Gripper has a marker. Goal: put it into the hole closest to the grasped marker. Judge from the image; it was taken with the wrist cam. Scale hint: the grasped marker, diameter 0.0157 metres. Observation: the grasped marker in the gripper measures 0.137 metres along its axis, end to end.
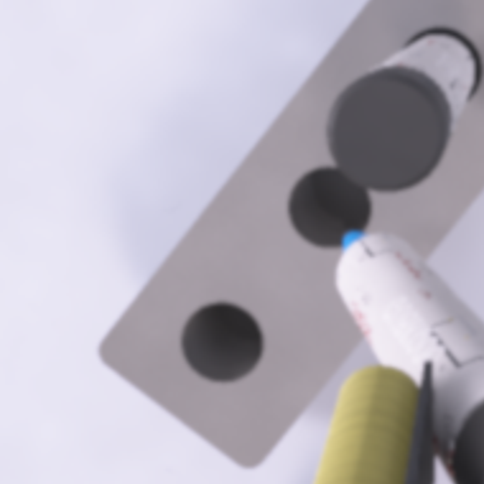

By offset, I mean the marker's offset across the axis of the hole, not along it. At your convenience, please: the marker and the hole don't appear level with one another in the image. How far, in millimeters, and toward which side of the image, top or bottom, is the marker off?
Toward the bottom, 4.5 mm
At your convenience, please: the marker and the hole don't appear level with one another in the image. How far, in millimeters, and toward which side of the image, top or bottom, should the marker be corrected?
Toward the top, 4.5 mm
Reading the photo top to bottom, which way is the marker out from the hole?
Toward the bottom
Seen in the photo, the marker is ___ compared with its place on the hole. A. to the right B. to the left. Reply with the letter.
A
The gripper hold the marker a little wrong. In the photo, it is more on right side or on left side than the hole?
Right side
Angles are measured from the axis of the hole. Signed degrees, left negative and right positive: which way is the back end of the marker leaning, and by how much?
+17°
